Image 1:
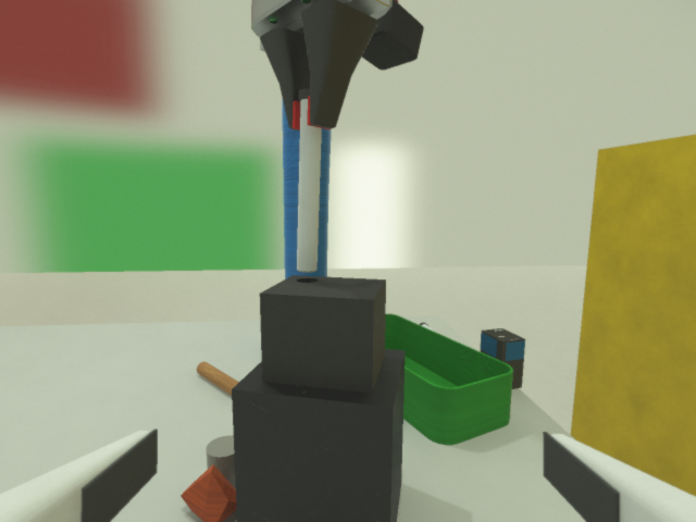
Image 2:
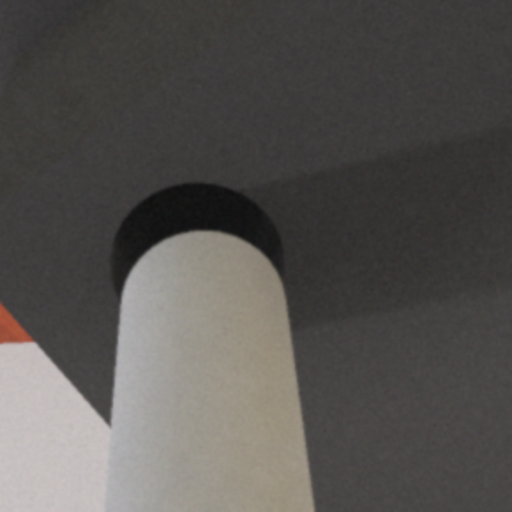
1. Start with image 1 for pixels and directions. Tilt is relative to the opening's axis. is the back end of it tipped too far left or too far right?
right
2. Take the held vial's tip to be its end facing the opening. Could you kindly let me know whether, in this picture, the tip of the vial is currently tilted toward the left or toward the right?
The tip is tilted toward the left.
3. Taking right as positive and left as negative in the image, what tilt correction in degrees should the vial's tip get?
2°
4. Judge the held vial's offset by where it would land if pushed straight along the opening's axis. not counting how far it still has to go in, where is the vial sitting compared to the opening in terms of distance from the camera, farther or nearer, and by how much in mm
nearer, 0.8 mm
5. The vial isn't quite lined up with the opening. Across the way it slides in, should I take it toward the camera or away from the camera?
away
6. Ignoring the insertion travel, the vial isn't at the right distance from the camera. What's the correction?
Move it farther from the camera.
